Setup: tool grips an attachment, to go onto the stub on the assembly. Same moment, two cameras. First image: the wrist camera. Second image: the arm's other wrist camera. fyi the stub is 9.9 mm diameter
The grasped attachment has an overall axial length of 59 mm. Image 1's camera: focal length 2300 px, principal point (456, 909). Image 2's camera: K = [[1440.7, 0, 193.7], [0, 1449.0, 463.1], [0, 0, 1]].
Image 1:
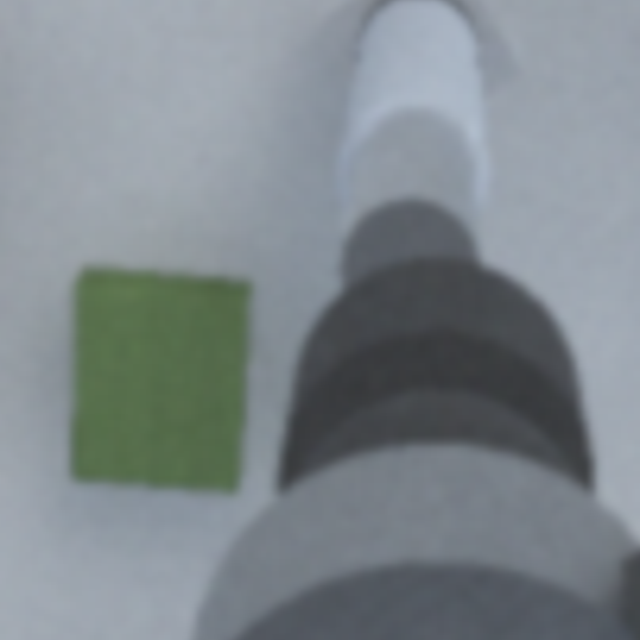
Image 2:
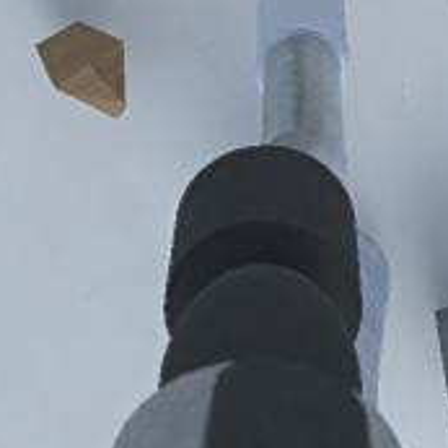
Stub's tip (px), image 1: (410, 270)
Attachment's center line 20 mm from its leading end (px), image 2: (262, 328)
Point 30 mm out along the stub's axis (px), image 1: (405, 398)
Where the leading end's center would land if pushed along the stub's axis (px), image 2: (267, 157)
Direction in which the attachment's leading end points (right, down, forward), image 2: [0.06, -0.58, 0.81]
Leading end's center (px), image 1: (436, 399)
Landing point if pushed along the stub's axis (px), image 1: (436, 324)
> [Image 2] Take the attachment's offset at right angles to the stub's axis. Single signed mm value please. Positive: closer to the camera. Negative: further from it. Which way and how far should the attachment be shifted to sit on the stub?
-1
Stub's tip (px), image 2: (303, 169)
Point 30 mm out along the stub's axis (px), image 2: (305, 301)
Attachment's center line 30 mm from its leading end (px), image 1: (436, 569)
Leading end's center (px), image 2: (265, 228)
